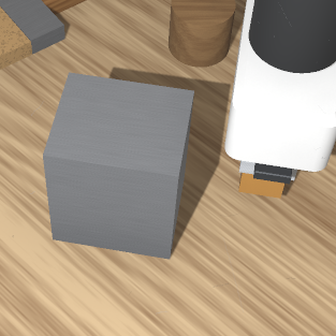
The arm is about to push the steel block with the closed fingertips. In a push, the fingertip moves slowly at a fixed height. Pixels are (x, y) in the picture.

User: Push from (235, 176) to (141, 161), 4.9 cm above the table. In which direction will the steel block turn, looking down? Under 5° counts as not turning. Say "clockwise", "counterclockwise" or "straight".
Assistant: straight
